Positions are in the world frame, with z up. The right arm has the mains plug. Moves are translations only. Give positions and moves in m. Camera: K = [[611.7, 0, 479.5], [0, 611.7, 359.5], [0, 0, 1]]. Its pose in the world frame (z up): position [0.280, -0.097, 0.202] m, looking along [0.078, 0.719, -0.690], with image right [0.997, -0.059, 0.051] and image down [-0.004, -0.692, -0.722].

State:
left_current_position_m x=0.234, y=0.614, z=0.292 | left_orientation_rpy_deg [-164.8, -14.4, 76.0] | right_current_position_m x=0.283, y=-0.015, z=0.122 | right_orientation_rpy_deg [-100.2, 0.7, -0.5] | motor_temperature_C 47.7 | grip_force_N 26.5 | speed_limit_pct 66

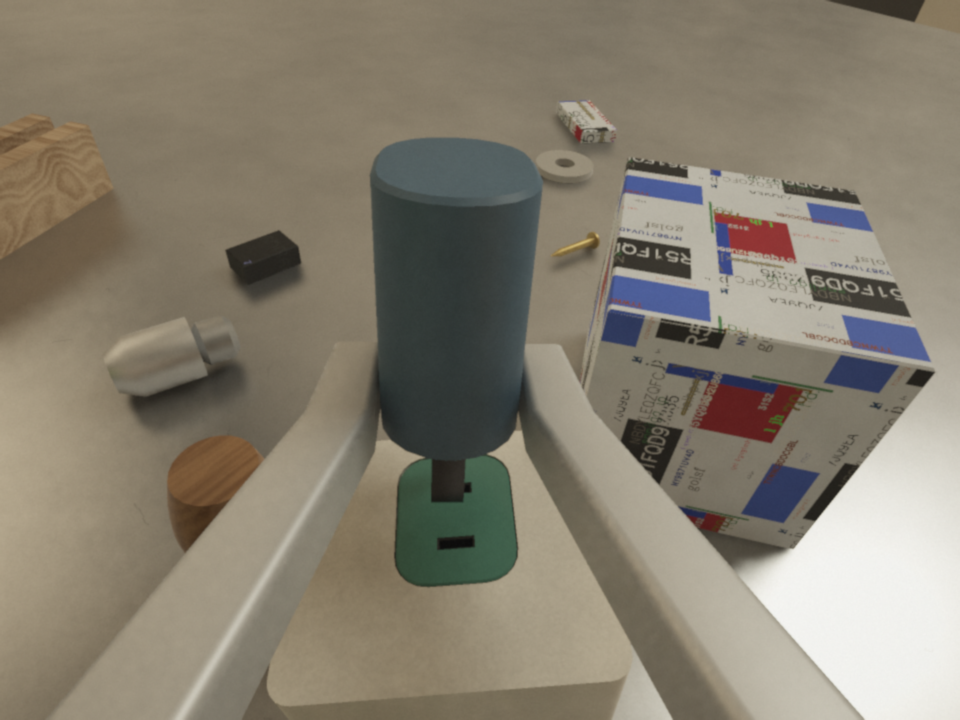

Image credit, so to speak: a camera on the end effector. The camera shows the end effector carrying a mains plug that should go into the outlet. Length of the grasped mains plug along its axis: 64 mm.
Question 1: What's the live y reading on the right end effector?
-0.015 m
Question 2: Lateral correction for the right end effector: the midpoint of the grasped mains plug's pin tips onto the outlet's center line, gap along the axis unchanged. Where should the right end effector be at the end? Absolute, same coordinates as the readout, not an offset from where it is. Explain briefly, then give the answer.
Now at x=0.283, y=-0.015, z=0.122
Move by x=0.001, y=-0.005, z=0.000
x: 0.283 + 0.001 = 0.284
y: -0.015 - 0.005 = -0.020
z: 0.122 + 0.000 = 0.122
=> x=0.284, y=-0.020, z=0.122
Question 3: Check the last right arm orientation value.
[-100.2, 0.7, -0.5]
